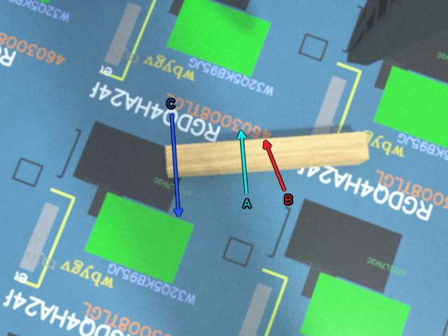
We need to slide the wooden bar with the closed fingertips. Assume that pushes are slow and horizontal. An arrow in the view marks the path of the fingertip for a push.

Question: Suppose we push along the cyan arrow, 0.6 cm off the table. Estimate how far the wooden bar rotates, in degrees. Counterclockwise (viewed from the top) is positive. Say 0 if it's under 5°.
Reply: -28
